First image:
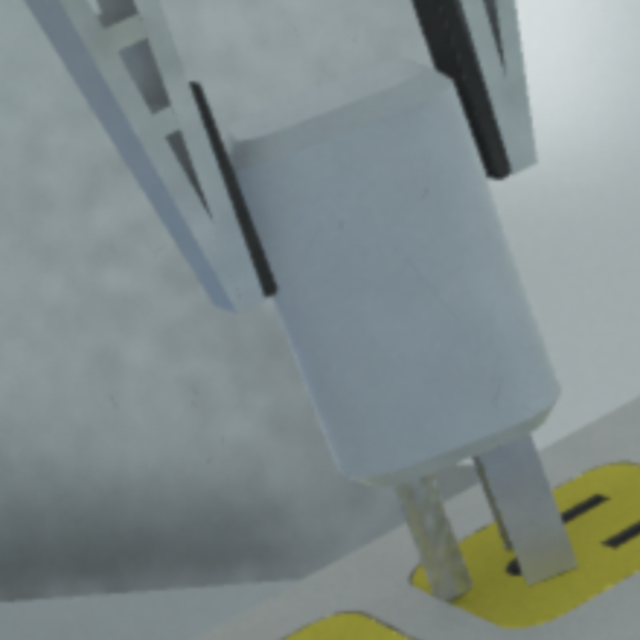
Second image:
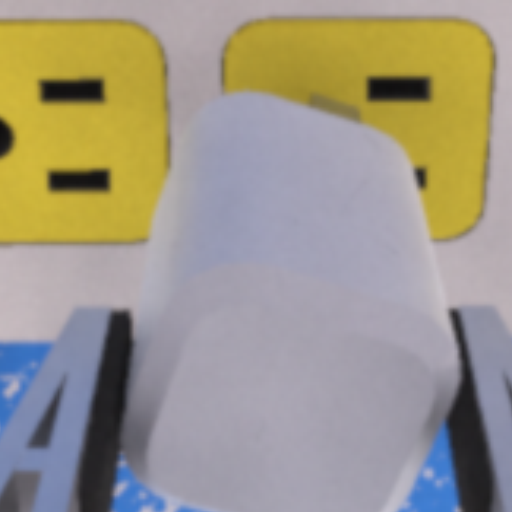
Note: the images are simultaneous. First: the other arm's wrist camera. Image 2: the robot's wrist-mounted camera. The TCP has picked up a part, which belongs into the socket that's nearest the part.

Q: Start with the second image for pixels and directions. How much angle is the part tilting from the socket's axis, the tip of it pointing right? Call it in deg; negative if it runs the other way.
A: -0.7
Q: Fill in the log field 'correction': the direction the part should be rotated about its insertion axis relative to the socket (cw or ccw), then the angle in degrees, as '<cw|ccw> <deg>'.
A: ccw 19.6
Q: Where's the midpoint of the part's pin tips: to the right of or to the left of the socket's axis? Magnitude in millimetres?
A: 10.1 mm left
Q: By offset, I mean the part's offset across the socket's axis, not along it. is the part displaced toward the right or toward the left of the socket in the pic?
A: toward the left
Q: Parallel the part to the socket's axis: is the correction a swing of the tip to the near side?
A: Yes
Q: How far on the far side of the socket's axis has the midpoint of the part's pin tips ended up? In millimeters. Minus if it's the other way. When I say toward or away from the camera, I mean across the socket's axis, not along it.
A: -0.9
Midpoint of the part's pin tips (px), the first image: [501, 575]
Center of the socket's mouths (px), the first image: [571, 539]
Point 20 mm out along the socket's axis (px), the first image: [518, 390]
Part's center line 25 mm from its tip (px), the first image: [430, 384]
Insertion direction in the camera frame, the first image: [0.34, 0.90, 0.26]
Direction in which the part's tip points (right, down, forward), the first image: [0.35, 0.91, 0.23]
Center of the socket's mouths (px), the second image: [357, 134]
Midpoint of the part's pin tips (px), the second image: [278, 135]
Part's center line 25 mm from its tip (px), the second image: [281, 229]
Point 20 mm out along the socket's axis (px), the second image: [367, 212]
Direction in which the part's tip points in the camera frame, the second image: [-0.03, -0.41, 0.91]
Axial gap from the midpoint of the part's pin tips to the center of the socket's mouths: 0.4 mm
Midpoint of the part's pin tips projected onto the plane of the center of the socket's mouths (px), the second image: [278, 134]
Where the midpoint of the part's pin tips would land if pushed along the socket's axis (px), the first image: [502, 578]
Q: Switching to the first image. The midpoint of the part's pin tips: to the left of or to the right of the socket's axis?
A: Left
